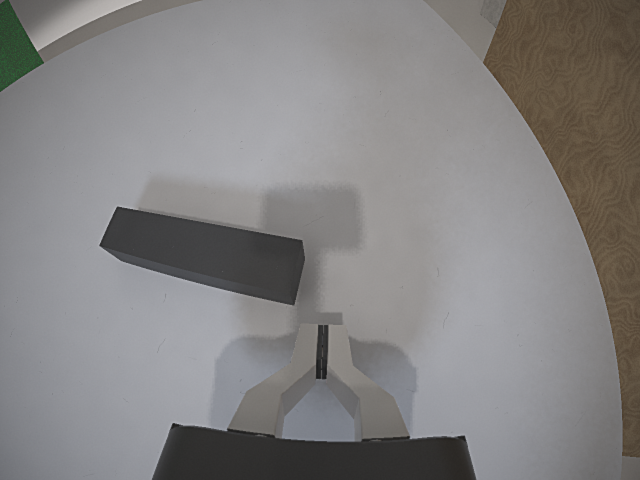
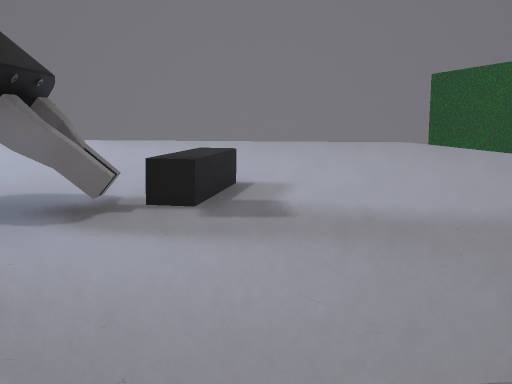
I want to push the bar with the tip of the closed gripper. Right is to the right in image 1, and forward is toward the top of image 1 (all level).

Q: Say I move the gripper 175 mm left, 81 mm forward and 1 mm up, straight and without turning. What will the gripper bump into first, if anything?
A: The bar
